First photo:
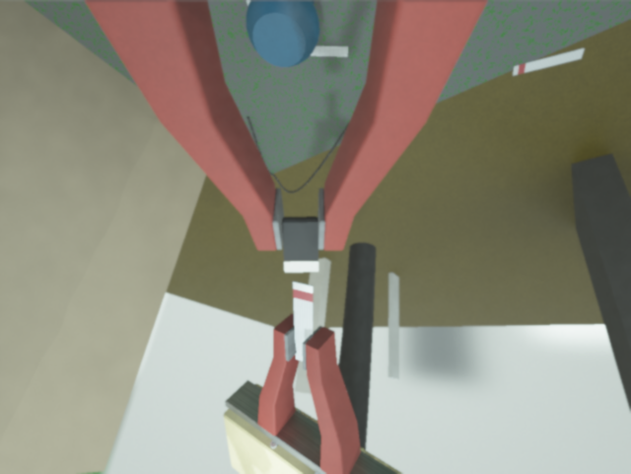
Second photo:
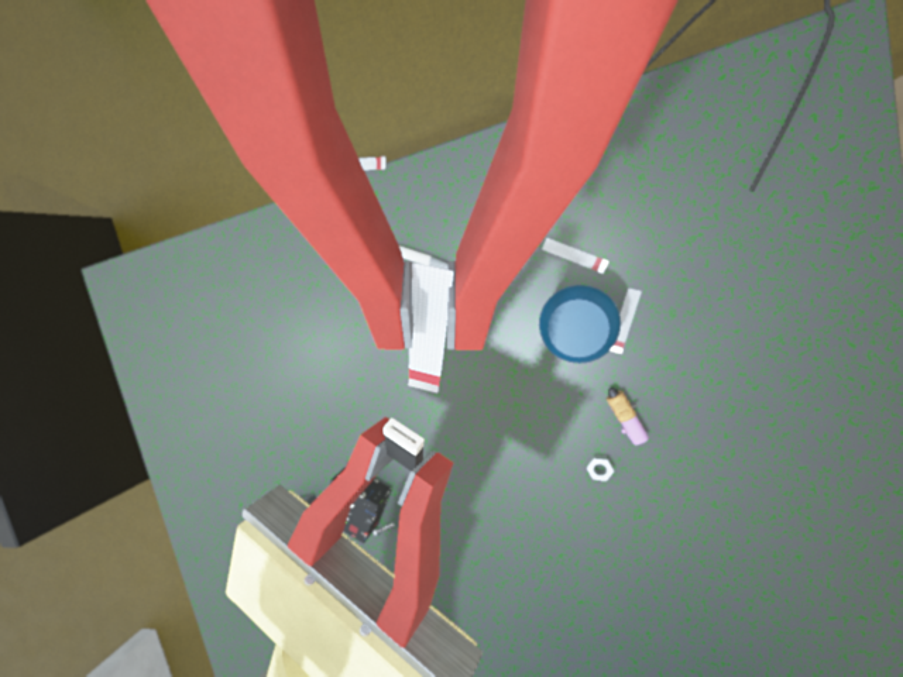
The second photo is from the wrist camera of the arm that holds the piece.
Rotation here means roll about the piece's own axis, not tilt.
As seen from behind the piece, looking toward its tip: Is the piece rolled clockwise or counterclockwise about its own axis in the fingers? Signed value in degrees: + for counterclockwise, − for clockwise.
-13.8

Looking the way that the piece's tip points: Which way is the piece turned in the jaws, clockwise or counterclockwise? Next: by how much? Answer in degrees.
13.8° clockwise

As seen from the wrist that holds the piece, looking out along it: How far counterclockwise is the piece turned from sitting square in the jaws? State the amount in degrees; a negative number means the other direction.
-13.8

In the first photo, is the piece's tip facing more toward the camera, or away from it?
toward
